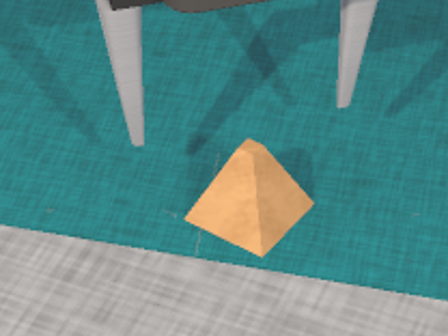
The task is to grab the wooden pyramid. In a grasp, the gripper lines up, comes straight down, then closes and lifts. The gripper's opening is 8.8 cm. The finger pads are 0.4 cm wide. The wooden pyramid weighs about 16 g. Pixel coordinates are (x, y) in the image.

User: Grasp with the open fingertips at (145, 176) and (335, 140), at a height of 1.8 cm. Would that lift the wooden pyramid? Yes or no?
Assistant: No
